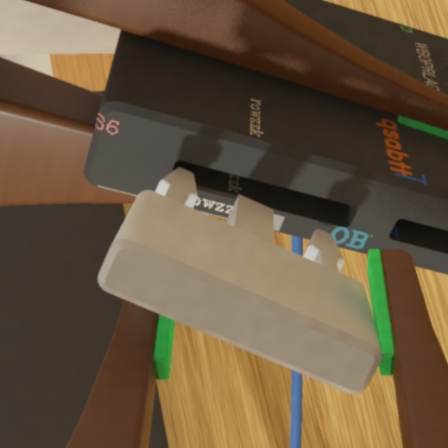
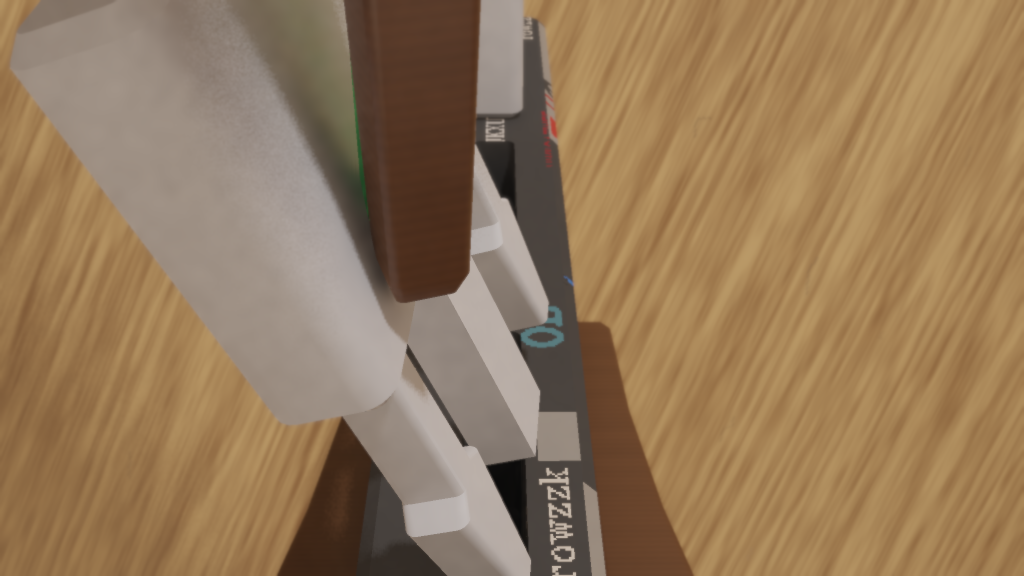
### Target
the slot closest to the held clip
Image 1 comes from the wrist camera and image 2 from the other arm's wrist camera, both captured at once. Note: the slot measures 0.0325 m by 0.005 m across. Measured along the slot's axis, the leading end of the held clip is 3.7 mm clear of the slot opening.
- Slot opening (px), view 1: [265, 194]
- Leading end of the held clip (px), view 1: [251, 212]
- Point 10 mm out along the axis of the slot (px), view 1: [264, 232]
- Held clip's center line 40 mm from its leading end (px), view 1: [243, 302]
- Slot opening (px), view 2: [493, 451]
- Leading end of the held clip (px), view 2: [513, 431]
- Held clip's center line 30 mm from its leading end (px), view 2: [337, 113]
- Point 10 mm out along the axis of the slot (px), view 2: [492, 349]
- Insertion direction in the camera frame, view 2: [0.00, 0.83, 0.55]
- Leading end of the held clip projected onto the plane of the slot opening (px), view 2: [513, 468]
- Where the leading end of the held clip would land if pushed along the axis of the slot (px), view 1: [251, 198]
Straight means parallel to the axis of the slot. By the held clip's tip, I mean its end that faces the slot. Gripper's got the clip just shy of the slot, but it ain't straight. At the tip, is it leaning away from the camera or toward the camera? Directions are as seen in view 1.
Away
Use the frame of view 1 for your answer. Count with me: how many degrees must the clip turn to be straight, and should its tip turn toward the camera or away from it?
21.8 degrees, toward the camera.
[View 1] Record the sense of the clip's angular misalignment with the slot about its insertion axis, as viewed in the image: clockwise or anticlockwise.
clockwise
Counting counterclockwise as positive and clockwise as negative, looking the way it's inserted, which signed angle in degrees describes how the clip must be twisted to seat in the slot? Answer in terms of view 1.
6.5°
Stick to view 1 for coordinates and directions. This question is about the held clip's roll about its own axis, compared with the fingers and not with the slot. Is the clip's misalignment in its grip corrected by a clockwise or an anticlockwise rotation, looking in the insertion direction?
Anticlockwise
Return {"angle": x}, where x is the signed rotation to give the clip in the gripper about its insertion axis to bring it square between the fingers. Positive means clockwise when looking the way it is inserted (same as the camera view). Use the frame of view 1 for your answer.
{"angle": -25.9}
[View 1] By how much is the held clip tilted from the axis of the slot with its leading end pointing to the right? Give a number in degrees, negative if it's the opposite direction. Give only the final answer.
0.8
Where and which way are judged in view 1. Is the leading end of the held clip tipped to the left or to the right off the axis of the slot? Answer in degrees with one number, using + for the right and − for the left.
0.8
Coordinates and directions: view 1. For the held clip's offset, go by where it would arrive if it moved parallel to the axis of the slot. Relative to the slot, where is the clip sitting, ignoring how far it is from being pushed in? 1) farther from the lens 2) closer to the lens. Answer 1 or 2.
1
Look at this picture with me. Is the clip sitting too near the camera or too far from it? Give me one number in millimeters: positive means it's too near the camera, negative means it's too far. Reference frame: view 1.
-0.9 mm
